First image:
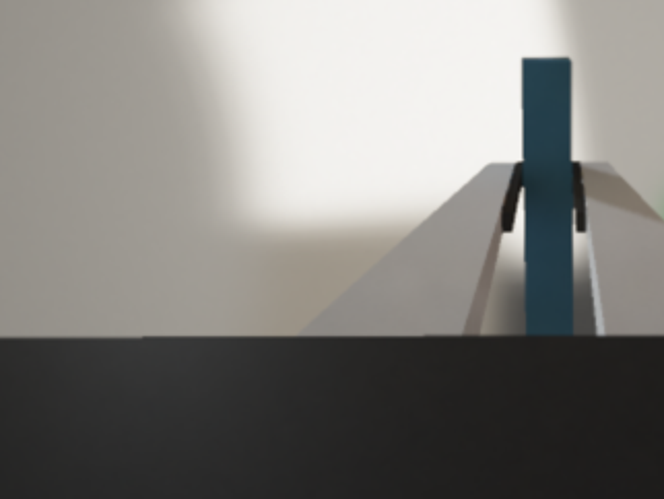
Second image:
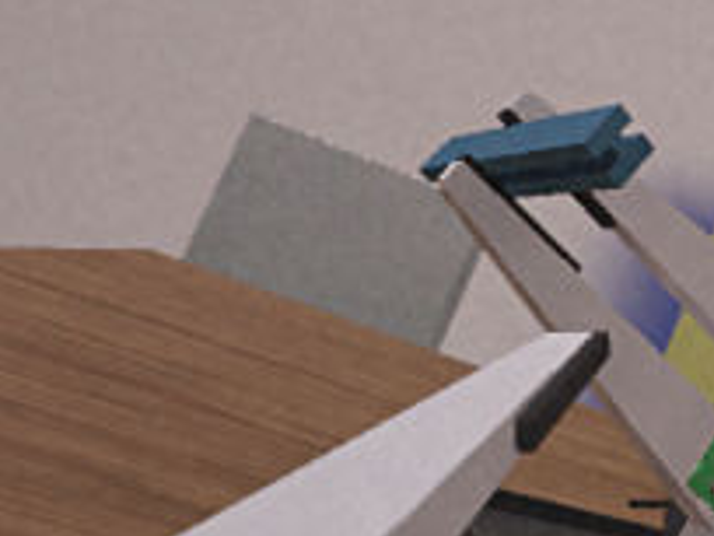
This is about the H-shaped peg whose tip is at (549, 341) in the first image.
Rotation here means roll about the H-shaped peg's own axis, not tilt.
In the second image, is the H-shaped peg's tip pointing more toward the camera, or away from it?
Toward

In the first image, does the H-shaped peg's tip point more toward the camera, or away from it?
Away
